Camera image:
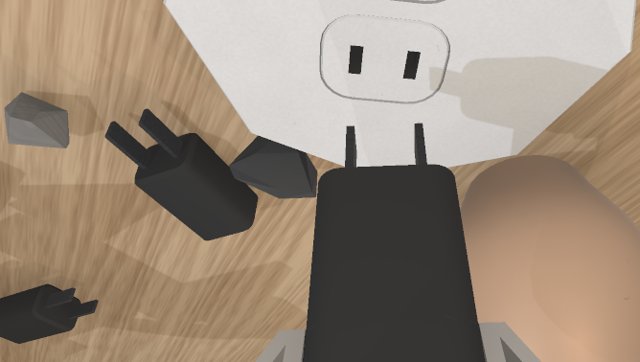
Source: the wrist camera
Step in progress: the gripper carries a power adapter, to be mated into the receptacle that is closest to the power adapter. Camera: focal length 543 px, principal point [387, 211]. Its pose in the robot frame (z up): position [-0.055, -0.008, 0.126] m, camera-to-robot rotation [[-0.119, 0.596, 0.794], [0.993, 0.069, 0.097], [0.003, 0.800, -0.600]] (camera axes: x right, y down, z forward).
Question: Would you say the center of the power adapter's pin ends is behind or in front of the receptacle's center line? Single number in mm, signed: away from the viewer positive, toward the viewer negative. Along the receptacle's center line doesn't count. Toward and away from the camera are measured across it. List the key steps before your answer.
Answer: Tip at [384, 136], receptacle at [383, 62]
Gap along the axis ≈ 26.7 mm
Pushed straight in, it lands at [384, 49]
Its miss has a component of 13.2 px toward the viewer
Scale that way ≈ 3.72 px/mm
Offset = 13.2 / 3.72 = 3.5 mm
Final answer: -3.5

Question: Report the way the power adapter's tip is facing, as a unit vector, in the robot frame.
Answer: [0.09, -0.01, -1.00]

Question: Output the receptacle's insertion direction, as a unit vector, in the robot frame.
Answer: [0.00, 0.00, -1.00]

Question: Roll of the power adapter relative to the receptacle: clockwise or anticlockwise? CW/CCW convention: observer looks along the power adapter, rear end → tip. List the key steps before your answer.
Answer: Across its tip, its midline runs from [347, 137] to [422, 134]
Matched to the receptacle, that would run from [347, 133] to [421, 139]
So it's rolled about 8° anticlockwise
Final answer: Anticlockwise

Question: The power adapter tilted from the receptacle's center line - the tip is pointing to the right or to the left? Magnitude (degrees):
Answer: Left, 1°

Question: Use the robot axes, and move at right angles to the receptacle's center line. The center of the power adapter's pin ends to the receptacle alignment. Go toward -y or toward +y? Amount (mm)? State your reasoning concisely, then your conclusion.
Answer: Move to the right ≈ -0.2 mm, along [-0.12, 0.99, 0.00]
Move away from the viewer ≈ 3.5 mm, along [0.99, 0.12, 0.00]
y: -0.2 × 0.99 + 3.5 × 0.12 = 0.2 mm
Final answer: +y, 0.2 mm

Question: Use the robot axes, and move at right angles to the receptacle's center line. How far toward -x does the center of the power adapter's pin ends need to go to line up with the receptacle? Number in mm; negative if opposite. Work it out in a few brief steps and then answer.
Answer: Move to the right ≈ -0.2 mm, along [-0.12, 0.99, 0.00]
Move away from the viewer ≈ 3.5 mm, along [0.99, 0.12, 0.00]
x: -0.2 × -0.12 + 3.5 × 0.99 = 3.5 mm
Final answer: -3.5

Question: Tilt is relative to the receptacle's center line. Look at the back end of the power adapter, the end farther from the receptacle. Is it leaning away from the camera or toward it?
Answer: Toward it

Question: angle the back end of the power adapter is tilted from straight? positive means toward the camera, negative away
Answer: +5°
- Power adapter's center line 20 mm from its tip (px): [387, 214]
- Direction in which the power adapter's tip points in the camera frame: [-0.03, -0.74, 0.67]
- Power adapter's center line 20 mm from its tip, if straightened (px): [385, 221]
